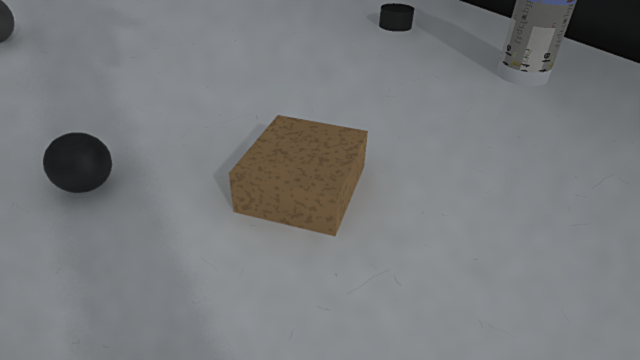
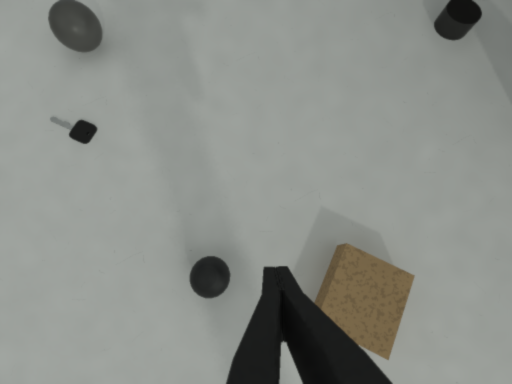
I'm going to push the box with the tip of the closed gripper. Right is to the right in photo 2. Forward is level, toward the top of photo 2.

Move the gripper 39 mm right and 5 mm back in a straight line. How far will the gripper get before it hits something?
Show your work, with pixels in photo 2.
Path of the gripper's tip: (276, 287) to (354, 297)
Height above the table: 151 mm to 151 mm
Nothing is in the way.
Answer: All the way
